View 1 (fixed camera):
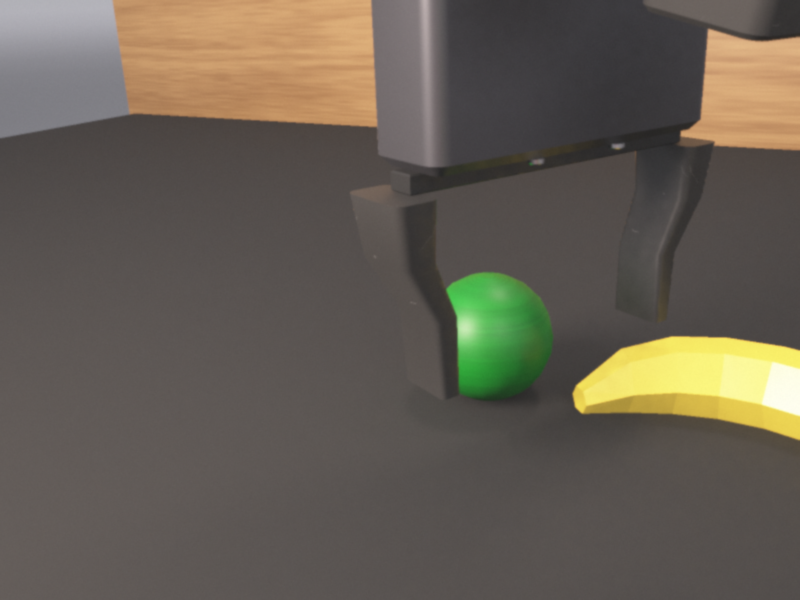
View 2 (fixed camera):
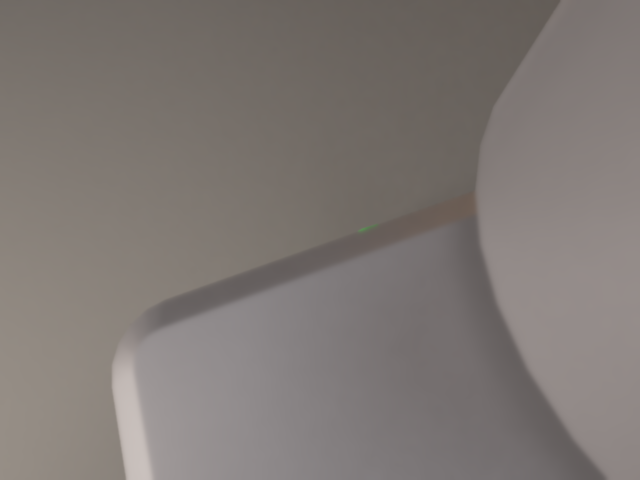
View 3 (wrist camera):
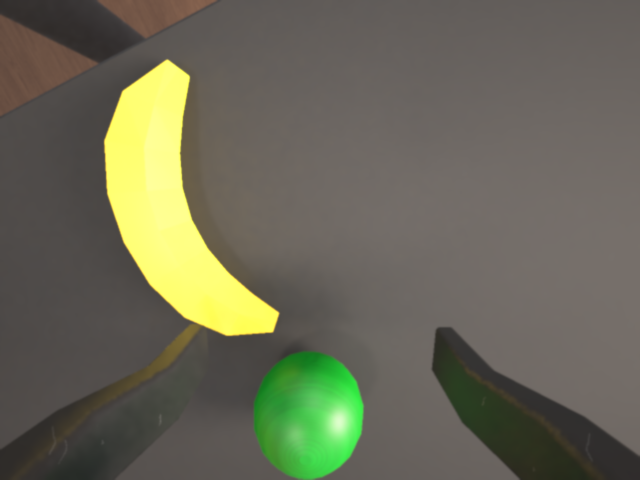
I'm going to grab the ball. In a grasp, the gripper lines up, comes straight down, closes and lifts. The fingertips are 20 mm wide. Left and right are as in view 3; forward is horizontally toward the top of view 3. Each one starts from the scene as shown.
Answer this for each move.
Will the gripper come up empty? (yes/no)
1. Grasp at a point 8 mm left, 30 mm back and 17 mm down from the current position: no
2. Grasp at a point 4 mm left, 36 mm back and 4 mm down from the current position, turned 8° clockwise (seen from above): no
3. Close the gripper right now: yes
